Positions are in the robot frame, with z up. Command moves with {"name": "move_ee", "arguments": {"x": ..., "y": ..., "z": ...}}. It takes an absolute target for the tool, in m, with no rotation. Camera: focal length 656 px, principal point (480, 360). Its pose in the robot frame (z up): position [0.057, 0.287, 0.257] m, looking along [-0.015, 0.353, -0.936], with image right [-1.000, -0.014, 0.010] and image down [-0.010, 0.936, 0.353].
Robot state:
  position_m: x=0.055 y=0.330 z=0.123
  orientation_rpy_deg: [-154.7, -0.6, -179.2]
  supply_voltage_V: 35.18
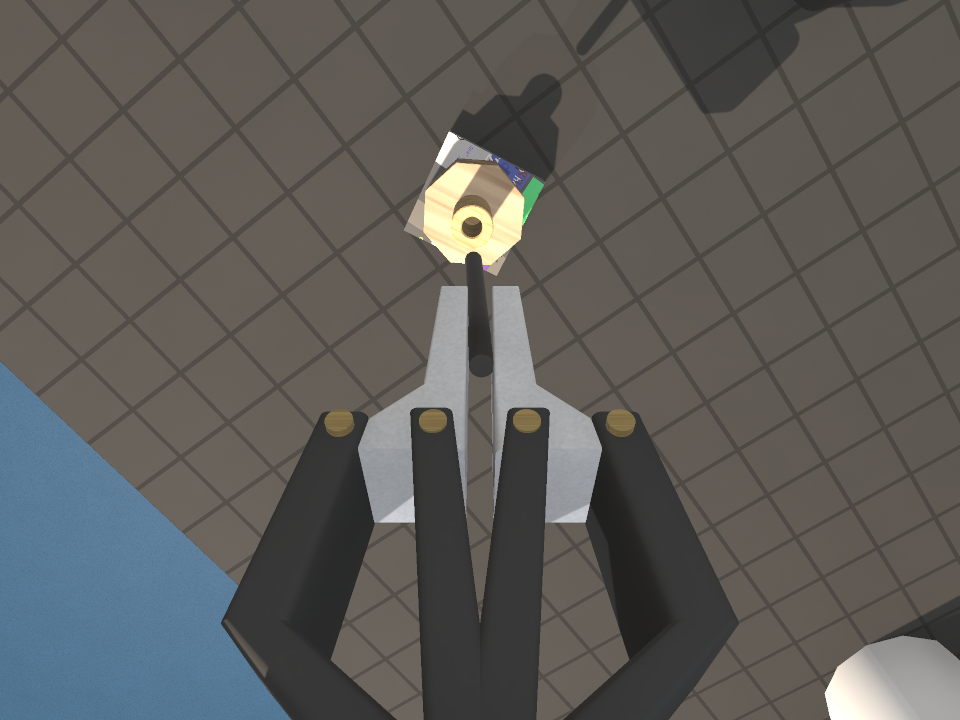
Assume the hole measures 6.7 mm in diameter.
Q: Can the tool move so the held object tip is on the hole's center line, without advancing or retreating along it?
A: {"name": "move_ee", "arguments": {"x": 0.055, "y": 0.326, "z": 0.123}}

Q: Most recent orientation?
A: [-154.7, -0.6, -179.2]

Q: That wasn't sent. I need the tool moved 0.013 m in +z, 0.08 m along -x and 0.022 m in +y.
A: {"name": "move_ee", "arguments": {"x": -0.025, "y": 0.352, "z": 0.136}}
